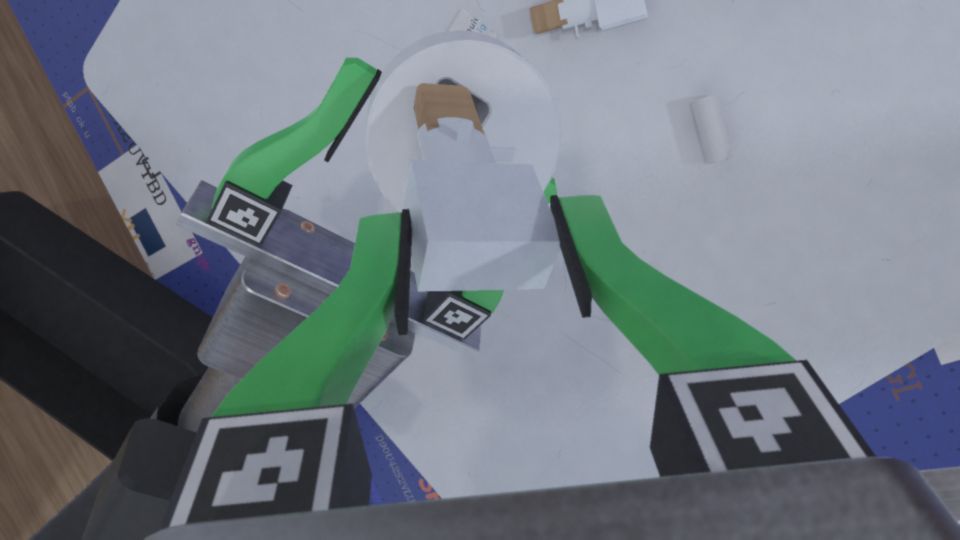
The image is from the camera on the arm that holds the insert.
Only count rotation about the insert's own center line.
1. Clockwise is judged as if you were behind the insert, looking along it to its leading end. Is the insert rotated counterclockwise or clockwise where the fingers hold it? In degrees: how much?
Clockwise, 15 degrees
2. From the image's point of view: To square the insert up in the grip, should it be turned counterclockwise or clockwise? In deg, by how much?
Counterclockwise, 15 degrees
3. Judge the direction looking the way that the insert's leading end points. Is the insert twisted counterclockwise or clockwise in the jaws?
Clockwise
